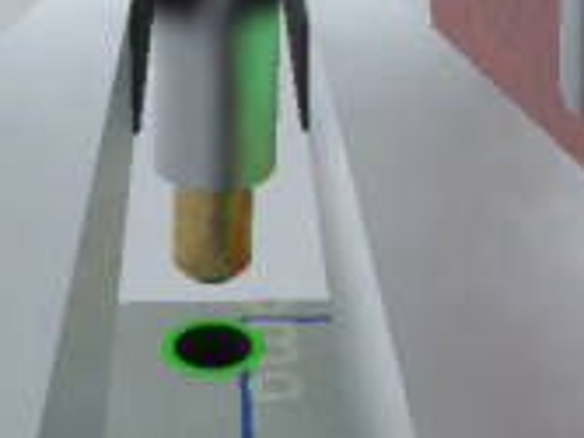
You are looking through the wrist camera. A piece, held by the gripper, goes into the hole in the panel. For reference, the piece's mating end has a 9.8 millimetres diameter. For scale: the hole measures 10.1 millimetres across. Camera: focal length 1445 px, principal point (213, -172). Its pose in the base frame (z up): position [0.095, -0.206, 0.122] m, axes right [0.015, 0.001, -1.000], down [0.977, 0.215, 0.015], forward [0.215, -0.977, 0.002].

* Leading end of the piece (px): (211, 269)
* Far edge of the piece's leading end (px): (211, 255)
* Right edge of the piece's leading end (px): (239, 270)
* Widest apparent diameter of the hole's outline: 81 px
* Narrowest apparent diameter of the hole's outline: 45 px
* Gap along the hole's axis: 11 mm
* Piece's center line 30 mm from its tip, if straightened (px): (207, 38)
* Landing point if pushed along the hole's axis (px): (212, 350)
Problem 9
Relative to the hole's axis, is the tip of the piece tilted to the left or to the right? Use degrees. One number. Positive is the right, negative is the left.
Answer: -2
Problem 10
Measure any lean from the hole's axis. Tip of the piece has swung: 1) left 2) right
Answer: 1
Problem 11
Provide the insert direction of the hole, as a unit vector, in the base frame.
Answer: [1.00, 0.00, 0.00]
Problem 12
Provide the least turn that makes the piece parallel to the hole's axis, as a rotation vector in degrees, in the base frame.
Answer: [0, 2, 0]
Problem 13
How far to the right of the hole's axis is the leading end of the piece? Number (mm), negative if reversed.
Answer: 0
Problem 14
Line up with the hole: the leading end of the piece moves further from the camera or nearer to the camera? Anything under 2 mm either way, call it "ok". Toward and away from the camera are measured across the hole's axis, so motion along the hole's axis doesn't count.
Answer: ok
